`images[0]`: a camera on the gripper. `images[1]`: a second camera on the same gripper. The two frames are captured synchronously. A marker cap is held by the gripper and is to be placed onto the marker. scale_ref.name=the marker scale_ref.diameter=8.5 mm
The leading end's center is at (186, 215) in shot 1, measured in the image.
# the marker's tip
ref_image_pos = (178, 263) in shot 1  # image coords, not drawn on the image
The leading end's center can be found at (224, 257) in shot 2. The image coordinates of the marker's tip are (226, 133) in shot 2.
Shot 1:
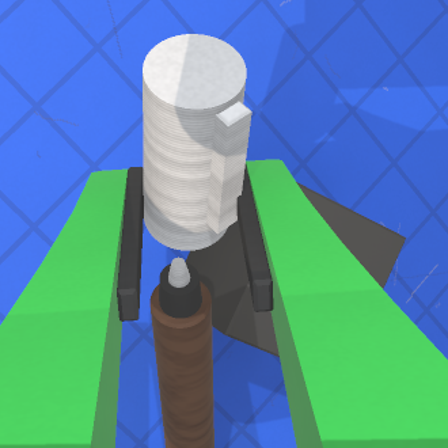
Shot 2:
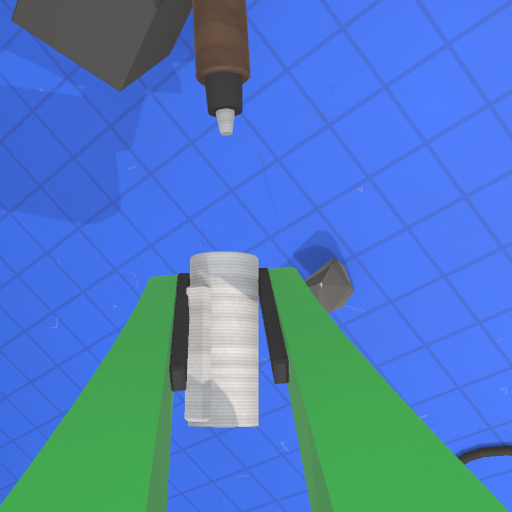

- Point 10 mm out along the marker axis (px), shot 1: (176, 231)
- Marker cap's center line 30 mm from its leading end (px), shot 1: (194, 84)
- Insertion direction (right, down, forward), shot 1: [0.01, 0.67, 0.75]
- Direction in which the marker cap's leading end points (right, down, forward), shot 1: [-0.05, 0.63, 0.77]
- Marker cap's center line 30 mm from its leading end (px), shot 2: (223, 411)
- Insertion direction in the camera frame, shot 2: [-0.06, -0.99, 0.14]
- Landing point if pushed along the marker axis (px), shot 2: (216, 117)
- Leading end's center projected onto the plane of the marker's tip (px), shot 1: (191, 314)
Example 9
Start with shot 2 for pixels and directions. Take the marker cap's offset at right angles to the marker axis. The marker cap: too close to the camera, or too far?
Too close
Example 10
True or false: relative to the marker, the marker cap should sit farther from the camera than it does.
True
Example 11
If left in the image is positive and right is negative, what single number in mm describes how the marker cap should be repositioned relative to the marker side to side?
-1.8 mm
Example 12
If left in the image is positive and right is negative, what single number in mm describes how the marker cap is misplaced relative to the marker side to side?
+1.8 mm
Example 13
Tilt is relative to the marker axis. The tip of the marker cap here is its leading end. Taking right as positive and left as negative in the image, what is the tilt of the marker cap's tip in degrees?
3°
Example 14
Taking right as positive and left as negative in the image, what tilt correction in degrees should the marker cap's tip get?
-3°
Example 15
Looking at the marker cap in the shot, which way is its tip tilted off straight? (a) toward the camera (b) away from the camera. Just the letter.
b
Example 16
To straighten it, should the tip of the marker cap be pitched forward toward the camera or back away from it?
The tip should be pitched forward toward the camera.
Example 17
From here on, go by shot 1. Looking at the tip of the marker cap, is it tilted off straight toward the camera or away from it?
Away
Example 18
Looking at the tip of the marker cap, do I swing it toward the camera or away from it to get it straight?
Toward
